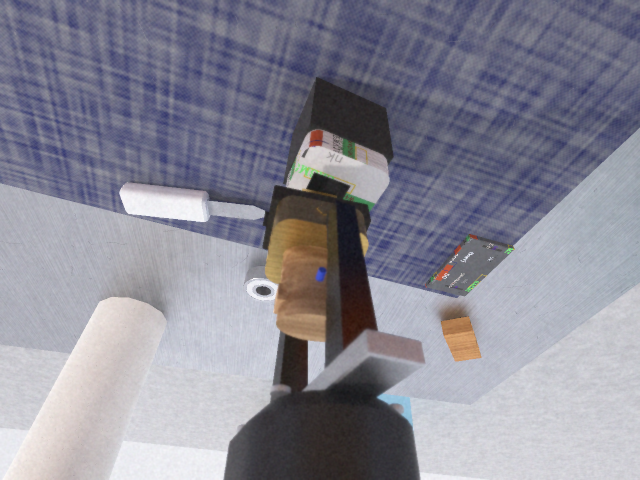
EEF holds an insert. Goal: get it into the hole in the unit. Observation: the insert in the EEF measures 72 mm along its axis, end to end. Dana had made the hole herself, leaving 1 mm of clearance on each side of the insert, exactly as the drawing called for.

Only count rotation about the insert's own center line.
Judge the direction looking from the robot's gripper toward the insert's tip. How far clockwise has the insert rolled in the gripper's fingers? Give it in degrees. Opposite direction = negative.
-9
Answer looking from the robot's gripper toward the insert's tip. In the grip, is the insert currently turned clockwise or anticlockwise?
Anticlockwise
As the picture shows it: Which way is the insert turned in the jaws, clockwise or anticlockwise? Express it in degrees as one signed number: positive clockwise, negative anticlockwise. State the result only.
-9
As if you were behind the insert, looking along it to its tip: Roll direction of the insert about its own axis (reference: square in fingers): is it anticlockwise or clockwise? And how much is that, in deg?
9° anticlockwise
